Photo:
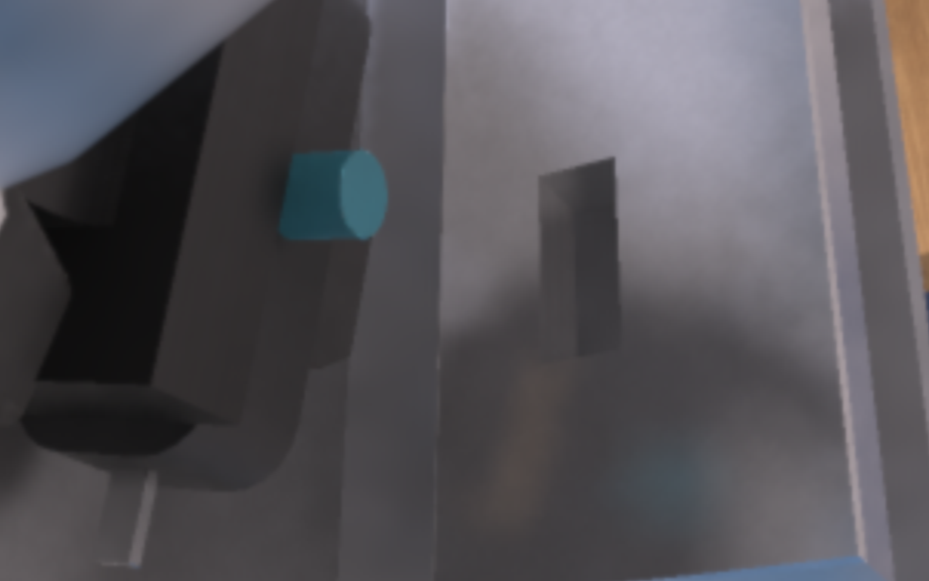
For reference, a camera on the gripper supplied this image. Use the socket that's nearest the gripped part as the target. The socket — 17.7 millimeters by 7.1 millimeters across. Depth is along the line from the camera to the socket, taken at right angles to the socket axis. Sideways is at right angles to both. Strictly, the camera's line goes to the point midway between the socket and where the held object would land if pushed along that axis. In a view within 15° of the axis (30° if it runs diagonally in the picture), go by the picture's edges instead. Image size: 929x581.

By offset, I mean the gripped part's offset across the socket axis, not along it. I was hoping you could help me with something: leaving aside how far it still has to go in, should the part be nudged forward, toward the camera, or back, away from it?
forward
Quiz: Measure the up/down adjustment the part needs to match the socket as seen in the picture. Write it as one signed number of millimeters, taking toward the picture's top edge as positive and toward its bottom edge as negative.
+14.9 mm
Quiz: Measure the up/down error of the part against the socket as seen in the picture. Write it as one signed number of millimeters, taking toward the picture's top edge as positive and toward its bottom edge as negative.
-14.9 mm
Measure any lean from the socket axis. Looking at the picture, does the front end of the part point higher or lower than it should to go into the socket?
higher
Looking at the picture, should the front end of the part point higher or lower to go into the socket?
lower
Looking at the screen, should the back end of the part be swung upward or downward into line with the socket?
upward
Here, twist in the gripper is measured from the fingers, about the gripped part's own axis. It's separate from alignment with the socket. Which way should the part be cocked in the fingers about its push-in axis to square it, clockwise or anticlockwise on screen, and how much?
clockwise, 11°
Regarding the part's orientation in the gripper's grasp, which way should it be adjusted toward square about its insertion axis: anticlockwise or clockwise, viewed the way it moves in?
Clockwise
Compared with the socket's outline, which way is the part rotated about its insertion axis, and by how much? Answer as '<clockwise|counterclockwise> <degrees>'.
clockwise 12
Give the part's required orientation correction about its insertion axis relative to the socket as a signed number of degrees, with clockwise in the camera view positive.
-12°
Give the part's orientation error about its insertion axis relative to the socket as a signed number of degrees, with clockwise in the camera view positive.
12°
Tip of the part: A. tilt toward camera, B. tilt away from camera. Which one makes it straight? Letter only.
A
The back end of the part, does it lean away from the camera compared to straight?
No
